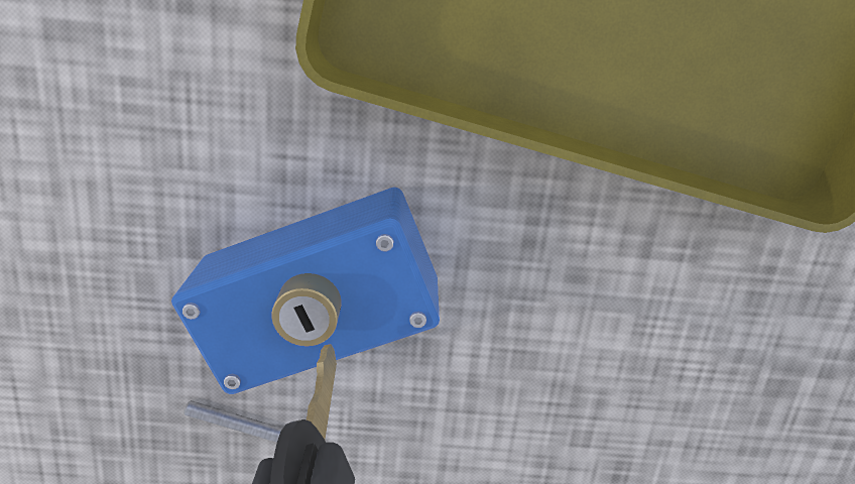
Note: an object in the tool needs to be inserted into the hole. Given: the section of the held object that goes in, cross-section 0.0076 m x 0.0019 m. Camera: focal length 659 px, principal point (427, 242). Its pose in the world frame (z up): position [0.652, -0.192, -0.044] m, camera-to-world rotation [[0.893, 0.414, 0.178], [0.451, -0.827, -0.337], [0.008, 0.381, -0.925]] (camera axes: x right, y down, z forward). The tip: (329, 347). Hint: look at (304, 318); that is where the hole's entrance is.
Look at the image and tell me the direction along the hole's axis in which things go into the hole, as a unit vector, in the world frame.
[0.00, 0.00, -1.00]
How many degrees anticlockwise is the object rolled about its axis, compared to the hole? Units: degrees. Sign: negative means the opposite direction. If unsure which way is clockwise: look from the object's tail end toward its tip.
-3
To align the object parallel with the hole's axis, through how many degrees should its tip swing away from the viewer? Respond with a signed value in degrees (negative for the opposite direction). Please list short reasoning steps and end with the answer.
If it were straight, the object would be seen about 32° from end-on
It's seen about 48° from end-on
Its tail end leans 48 - 32 = 16° away from the viewer, so its tip points toward the viewer
Final answer: 16
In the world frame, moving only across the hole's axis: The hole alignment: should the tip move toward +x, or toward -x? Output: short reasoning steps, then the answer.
Move to the right ≈ -8.7 mm, along [0.99, 0.16, 0.00]
Move away from the viewer ≈ -5.7 mm, along [0.16, -0.99, 0.00]
x: -8.7 × 0.99 + -5.7 × 0.16 = -9.5 mm
Final answer: -x
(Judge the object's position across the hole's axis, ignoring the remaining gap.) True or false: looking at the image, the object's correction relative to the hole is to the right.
False
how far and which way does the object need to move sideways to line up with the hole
8.7 mm left
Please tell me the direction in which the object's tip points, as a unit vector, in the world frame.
[-0.11, 0.26, -0.96]
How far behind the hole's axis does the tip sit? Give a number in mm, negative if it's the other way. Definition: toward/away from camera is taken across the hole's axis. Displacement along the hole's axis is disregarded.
5.7
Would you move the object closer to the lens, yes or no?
Yes
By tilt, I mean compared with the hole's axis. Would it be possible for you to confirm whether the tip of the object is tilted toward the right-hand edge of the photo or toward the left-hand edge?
It is tilted toward the left-hand edge.
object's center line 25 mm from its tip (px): (316, 423)
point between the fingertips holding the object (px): (308, 469)
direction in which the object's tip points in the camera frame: [0.01, -0.62, 0.78]
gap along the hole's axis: 1.6 mm
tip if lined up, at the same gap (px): (303, 321)
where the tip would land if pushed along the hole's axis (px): (330, 344)
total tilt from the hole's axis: 16 deg
